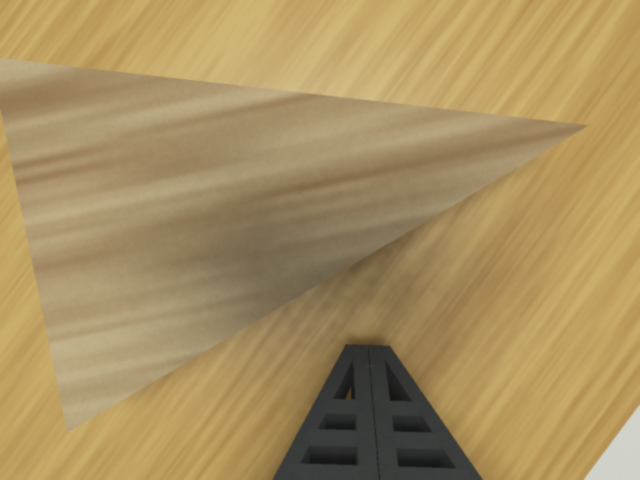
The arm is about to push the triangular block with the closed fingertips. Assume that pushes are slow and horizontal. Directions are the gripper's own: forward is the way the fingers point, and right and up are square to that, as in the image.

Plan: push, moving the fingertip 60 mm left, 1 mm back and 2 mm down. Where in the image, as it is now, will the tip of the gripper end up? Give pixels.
(94, 358)

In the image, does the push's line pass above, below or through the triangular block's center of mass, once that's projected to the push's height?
Below it

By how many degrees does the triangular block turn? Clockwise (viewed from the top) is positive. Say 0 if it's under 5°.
14
